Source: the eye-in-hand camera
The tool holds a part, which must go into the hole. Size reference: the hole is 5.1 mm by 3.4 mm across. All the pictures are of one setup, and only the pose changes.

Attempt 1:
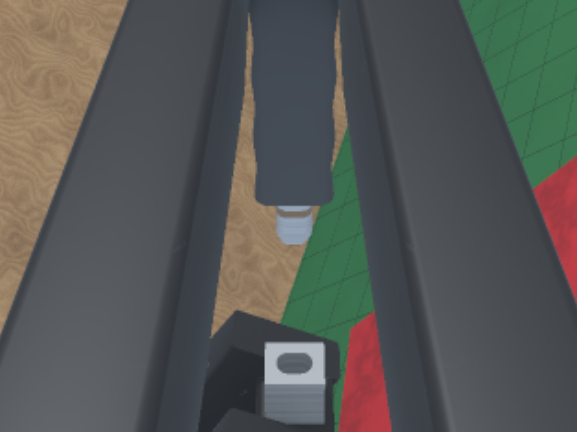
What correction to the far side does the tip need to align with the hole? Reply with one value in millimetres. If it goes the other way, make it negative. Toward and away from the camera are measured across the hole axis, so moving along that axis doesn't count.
0
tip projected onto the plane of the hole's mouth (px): (294, 363)
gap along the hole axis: 26 mm

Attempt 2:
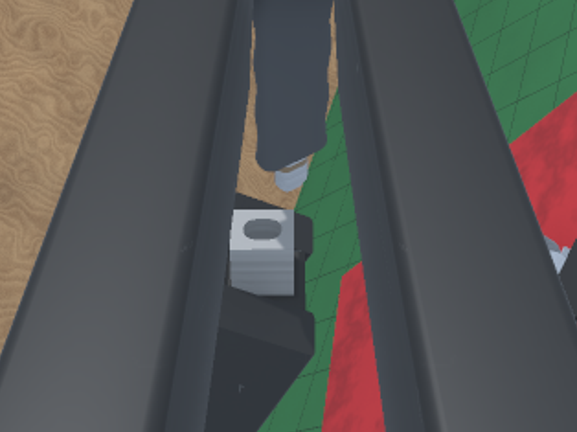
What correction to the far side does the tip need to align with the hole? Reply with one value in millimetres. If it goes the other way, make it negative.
-6
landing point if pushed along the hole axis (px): (291, 196)
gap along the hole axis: 3 mm

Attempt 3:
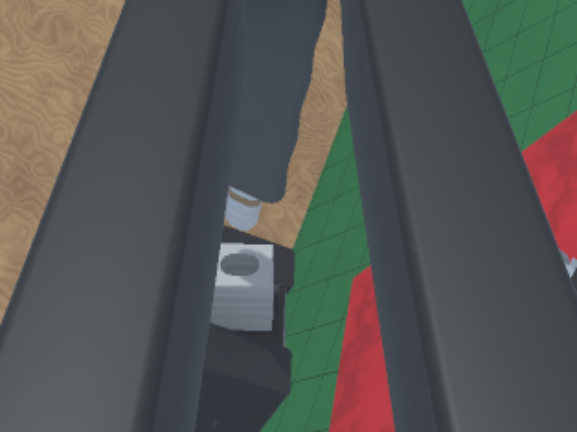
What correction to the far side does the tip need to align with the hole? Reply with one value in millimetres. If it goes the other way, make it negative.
-3
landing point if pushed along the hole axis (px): (240, 247)
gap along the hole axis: 5 mm

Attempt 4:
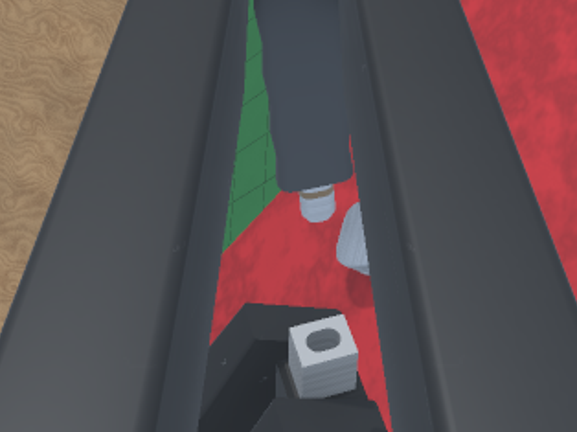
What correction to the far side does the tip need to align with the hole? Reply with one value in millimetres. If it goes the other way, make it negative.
0
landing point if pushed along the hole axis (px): (314, 338)
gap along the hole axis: 27 mm
